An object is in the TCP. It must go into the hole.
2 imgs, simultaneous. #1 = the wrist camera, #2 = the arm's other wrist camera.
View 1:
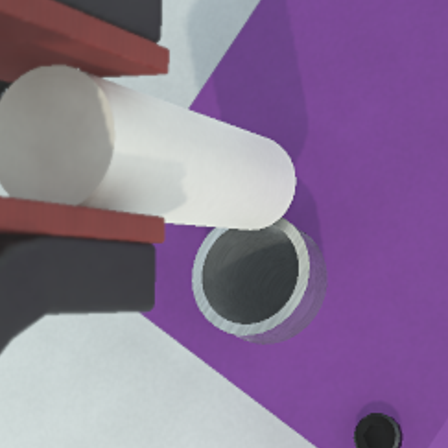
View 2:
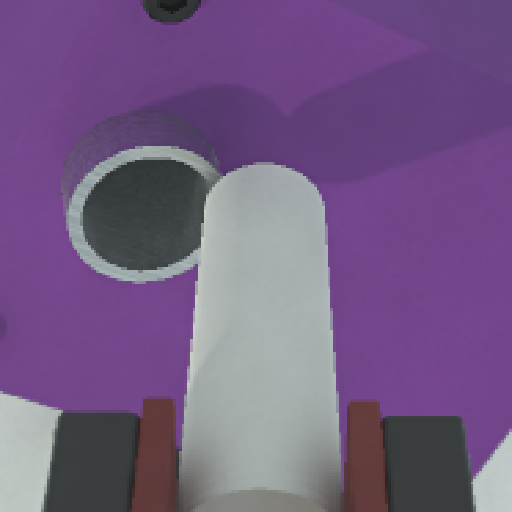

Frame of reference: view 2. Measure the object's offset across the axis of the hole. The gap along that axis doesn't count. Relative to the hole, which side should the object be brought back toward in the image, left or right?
Left
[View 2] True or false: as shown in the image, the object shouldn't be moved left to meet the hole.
False
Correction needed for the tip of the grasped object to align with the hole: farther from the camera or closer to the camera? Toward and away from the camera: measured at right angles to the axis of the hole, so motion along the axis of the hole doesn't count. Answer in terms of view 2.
closer
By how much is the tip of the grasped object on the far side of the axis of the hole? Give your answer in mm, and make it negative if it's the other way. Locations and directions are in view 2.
2.4
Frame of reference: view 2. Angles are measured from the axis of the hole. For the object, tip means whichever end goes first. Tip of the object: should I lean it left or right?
Left.
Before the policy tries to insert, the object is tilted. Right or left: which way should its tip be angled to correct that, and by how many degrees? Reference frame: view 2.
Left, 12 degrees
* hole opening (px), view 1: [249, 272]
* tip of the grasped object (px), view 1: [251, 183]
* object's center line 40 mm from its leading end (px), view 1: [72, 143]
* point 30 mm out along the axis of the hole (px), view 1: [128, 204]
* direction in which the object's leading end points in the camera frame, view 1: [0.38, 0.01, 0.93]
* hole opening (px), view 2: [149, 215]
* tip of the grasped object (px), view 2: [264, 214]
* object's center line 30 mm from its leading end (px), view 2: [261, 428]
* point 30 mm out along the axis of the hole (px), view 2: [202, 424]
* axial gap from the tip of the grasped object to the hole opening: 2.0 mm
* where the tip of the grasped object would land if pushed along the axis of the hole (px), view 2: [260, 202]
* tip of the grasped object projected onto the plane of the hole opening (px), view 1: [258, 187]
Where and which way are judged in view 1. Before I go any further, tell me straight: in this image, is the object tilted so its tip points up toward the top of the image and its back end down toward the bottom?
Yes
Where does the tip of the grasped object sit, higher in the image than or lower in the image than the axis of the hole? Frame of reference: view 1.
higher
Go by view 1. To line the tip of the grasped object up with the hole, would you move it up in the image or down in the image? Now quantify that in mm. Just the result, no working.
down, 10.7 mm
